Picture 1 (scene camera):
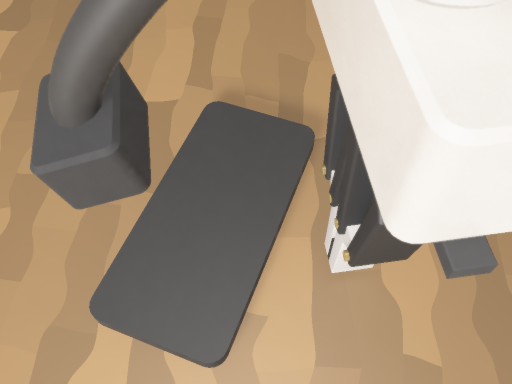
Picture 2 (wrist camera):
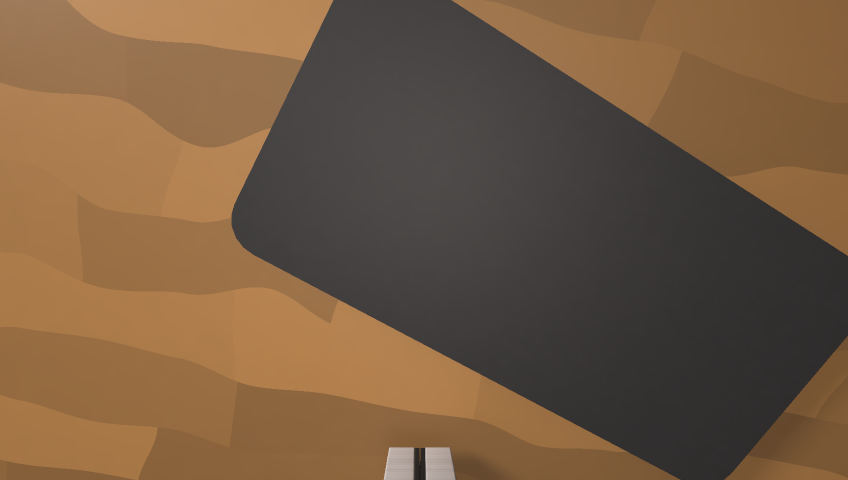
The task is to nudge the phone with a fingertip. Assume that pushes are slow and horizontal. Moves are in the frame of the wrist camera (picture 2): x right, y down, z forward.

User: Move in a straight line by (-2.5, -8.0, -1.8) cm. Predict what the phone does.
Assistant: It slides, and turns clockwise by about 20° (seen from above).
